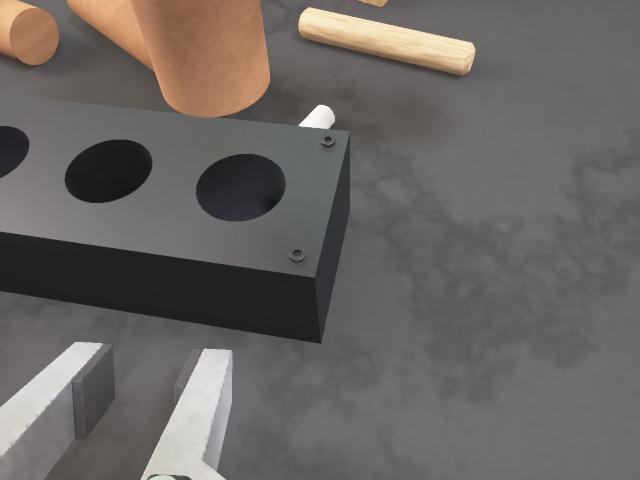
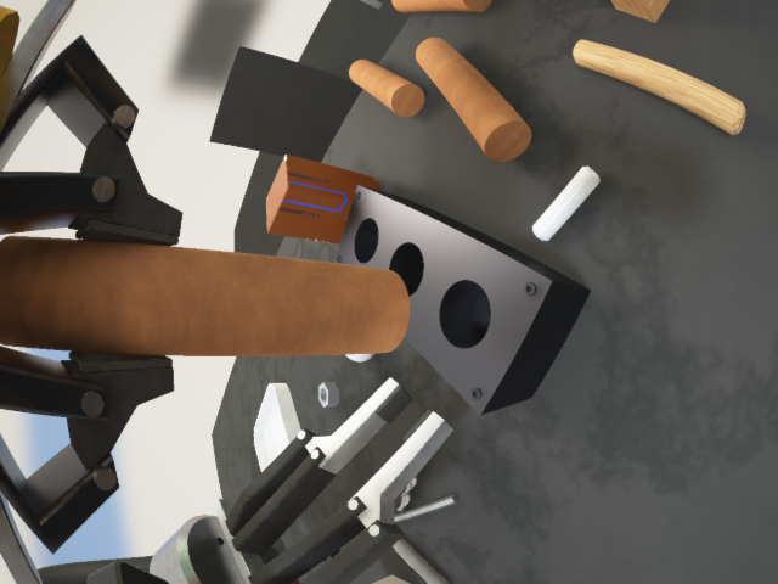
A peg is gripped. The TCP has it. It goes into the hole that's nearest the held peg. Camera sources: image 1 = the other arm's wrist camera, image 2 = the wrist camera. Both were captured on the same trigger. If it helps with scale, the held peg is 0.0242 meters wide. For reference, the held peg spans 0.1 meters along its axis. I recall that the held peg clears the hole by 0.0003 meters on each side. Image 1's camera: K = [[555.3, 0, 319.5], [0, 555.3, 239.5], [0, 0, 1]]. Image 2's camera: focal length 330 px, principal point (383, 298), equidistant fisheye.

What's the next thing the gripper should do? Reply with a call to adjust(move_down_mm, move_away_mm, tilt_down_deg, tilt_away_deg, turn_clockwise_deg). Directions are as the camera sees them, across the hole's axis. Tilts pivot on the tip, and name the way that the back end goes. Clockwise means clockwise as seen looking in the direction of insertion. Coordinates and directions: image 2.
adjust(0.0, 0.1, 0, 0, 0)
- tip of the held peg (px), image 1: (216, 80)
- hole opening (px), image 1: (240, 186)
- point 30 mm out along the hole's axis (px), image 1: (220, 99)
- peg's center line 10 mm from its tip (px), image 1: (206, 41)
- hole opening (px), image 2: (463, 314)
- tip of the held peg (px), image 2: (383, 311)
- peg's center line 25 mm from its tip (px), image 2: (301, 307)
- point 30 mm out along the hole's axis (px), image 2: (397, 311)
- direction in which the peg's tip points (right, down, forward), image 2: [0.82, 0.05, 0.57]
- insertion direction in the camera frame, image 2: [0.82, 0.06, 0.57]
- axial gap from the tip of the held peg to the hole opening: 35 mm
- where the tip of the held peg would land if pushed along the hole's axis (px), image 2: (463, 314)
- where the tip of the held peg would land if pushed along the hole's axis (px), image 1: (241, 186)
